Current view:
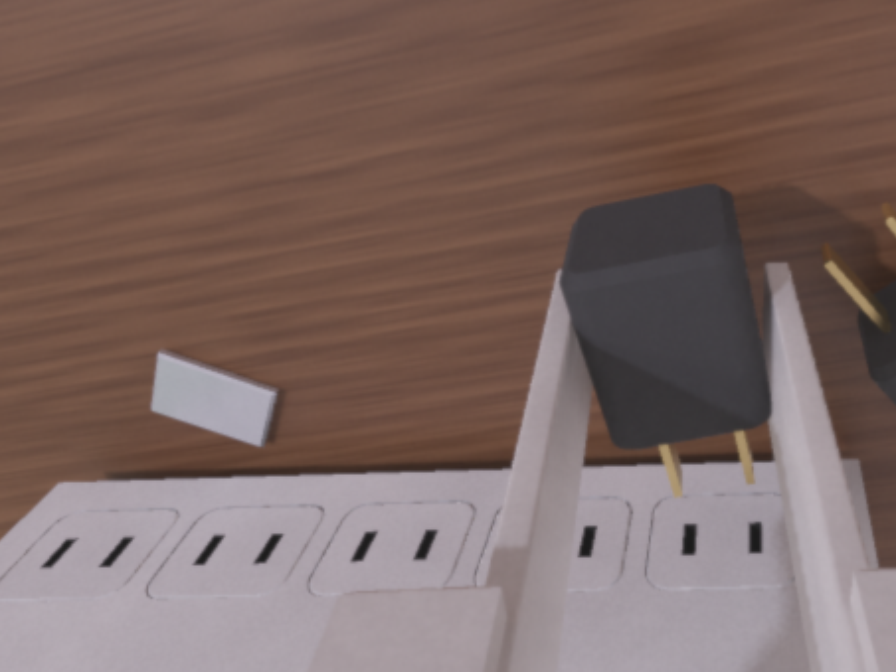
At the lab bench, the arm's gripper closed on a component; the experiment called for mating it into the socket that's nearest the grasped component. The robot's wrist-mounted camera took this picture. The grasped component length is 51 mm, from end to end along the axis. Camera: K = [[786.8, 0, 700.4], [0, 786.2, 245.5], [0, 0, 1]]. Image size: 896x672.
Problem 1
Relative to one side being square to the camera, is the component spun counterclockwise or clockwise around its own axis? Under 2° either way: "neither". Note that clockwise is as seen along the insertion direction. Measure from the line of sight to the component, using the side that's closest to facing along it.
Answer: Clockwise
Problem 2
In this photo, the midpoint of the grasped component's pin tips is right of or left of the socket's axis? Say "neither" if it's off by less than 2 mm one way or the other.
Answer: neither
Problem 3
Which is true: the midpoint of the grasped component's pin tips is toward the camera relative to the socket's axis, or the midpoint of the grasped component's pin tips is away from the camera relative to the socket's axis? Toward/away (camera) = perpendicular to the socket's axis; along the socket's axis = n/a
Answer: Toward
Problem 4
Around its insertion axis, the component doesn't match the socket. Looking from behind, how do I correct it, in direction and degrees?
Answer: Clockwise by 5°
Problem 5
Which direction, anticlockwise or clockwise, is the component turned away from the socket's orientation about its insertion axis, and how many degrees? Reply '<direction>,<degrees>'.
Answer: anticlockwise,5
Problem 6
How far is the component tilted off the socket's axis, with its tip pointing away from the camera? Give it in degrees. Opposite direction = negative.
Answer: -1
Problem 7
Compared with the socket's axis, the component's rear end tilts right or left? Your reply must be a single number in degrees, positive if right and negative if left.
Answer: -7
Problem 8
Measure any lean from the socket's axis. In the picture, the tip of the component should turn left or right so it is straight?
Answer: left
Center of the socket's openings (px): (722, 538)
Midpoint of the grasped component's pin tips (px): (714, 478)
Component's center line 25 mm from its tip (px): (684, 366)
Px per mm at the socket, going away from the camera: 4.2
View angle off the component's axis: 46°
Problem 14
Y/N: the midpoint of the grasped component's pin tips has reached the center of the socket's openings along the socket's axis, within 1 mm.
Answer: No
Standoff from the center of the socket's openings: 20.3 mm
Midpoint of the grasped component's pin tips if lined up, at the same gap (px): (714, 460)
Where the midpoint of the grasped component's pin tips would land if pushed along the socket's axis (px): (722, 558)
